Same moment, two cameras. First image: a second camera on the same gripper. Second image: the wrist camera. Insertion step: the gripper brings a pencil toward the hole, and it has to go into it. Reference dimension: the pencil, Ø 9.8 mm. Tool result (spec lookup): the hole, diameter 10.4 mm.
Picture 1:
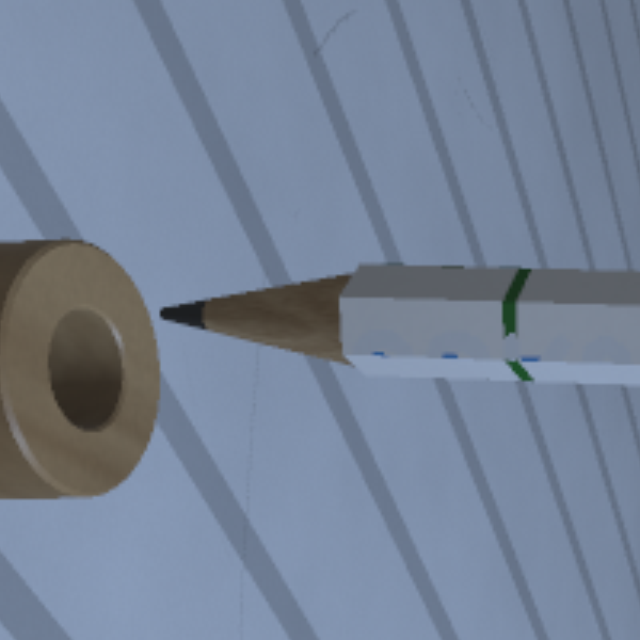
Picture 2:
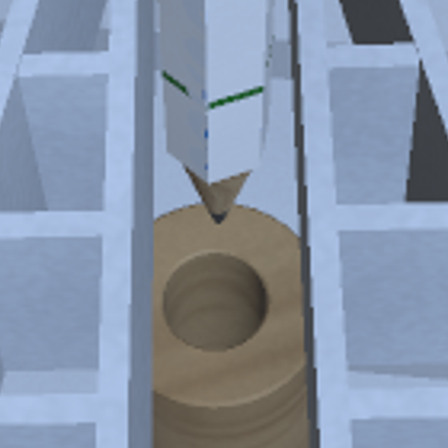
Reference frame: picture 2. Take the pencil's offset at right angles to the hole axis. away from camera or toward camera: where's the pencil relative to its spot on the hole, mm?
away from camera, 6.7 mm

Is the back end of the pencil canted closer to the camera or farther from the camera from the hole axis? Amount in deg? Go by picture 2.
3.7 deg closer

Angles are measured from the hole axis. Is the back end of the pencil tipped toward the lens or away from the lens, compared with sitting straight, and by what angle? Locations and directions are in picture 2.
Toward the lens, 3.7°

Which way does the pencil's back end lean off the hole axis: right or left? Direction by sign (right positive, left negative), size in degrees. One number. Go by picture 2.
1.4

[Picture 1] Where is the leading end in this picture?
x=162, y=313

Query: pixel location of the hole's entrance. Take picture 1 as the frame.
x=89, y=368

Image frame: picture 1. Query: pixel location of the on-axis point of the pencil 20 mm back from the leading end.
x=378, y=320

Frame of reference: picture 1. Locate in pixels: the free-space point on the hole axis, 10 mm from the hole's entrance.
x=201, y=365

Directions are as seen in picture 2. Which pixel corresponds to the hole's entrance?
x=214, y=299

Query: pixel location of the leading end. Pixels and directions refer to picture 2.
x=218, y=219

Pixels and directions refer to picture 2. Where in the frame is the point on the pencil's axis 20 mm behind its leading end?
x=218, y=128

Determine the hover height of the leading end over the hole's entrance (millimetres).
3.9

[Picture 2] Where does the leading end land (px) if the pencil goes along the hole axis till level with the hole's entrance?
x=219, y=237

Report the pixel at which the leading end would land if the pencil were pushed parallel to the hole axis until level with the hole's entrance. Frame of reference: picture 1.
x=120, y=315
